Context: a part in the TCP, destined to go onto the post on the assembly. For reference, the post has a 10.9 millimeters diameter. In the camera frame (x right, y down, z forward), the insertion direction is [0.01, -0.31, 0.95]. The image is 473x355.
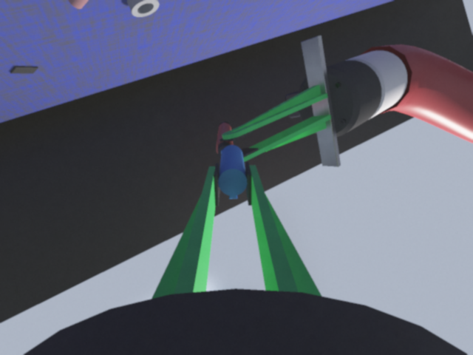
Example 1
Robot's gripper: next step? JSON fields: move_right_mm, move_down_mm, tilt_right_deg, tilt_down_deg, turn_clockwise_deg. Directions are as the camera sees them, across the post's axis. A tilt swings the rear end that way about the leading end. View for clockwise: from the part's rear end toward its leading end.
{"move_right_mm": -5.1, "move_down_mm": 0.0, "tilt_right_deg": 1, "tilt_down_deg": -1, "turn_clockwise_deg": 0}

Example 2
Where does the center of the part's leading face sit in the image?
(231, 155)

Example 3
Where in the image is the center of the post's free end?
(224, 154)

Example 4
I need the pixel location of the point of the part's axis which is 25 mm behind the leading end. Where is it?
(232, 165)

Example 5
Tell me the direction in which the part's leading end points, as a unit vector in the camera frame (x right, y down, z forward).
[0.02, -0.33, 0.94]

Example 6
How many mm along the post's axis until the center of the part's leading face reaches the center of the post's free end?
Hard to tell when looking along the axis: probably 0 to 13 mm. A side view would settle it.

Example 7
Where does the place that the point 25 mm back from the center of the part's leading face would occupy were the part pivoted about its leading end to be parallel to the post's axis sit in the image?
(232, 165)

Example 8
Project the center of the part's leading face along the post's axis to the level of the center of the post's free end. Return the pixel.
(231, 154)
